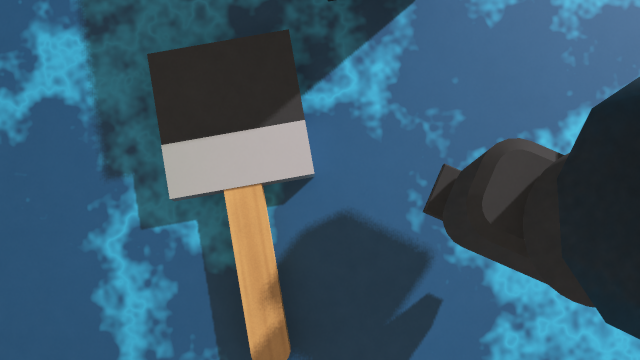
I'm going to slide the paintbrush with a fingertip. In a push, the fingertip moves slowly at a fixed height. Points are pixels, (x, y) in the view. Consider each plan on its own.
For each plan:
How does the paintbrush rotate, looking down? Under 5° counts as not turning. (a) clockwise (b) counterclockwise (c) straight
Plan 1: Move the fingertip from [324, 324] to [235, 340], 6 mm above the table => a
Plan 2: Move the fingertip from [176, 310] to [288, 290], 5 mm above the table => b
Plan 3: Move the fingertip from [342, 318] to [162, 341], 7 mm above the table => a
